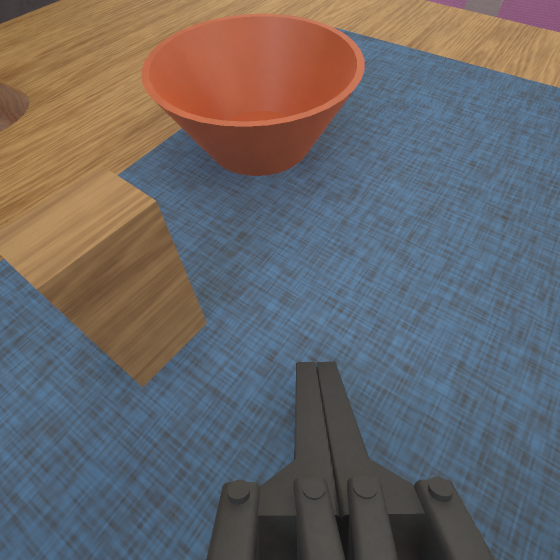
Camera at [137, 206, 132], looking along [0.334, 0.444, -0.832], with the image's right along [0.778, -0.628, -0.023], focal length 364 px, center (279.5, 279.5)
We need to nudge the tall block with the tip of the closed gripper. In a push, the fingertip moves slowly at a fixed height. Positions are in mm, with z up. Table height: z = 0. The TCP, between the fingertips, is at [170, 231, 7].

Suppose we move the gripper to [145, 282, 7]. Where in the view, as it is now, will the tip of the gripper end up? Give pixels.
[179, 322]

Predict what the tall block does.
It slides, and turns counterclockwise by about 25° (seen from above).
